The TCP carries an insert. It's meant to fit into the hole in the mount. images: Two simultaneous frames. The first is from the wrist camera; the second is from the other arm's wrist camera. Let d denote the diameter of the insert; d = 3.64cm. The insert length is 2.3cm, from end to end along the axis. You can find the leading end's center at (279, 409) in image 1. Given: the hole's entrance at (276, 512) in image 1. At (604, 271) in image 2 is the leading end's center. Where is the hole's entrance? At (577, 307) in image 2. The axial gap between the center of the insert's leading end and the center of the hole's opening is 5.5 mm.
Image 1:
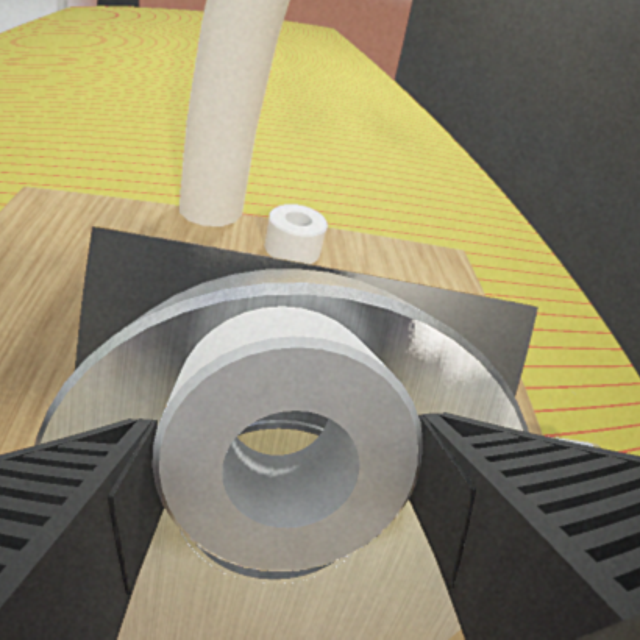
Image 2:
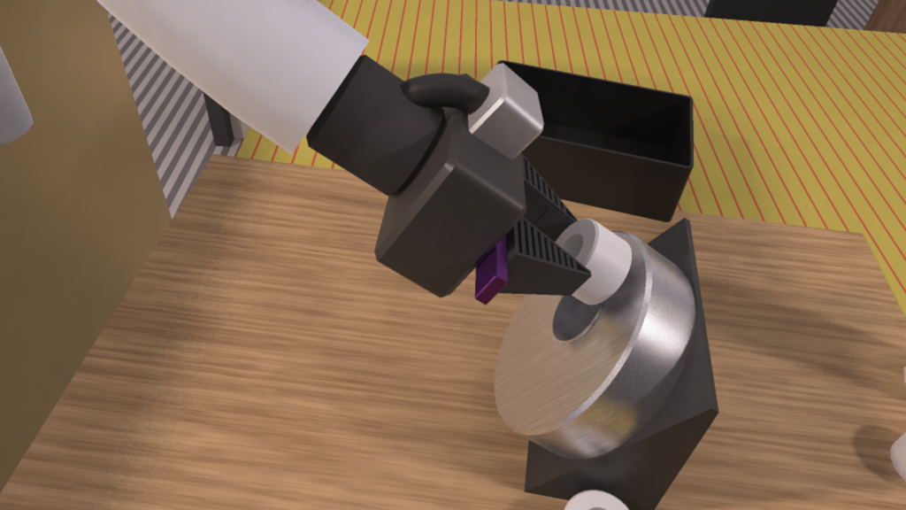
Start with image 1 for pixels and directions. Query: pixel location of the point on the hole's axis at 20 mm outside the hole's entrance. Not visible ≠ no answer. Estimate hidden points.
(276, 575)
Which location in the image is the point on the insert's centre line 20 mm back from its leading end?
(289, 464)
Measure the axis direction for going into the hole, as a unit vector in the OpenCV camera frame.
[0.06, -0.08, 1.00]
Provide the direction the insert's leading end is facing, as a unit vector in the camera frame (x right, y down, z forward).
[0.01, -0.08, 1.00]
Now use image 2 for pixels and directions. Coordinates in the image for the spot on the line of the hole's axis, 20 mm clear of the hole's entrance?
(547, 288)
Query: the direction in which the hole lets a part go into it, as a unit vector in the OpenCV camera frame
[0.80, 0.51, 0.31]
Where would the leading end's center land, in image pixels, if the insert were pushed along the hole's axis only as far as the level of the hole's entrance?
(612, 277)
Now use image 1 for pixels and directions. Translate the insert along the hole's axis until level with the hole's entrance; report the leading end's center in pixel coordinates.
(278, 398)
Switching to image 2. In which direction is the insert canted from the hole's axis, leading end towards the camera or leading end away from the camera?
Away
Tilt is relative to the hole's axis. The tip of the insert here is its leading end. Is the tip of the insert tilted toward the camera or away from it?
away
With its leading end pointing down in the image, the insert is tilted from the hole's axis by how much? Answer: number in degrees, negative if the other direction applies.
-1
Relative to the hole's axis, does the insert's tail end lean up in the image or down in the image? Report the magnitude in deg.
Down, 1 deg
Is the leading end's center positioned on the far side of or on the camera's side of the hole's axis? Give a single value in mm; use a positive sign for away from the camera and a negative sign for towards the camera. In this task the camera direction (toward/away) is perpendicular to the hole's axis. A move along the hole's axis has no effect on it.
-12
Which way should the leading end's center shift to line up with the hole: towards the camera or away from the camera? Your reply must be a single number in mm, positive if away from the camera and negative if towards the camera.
+12
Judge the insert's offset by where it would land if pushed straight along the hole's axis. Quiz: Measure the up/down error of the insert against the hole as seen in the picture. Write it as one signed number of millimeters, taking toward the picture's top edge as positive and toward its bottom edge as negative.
+22 mm
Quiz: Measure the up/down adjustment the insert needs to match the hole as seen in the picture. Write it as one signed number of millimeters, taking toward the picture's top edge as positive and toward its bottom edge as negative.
-22 mm
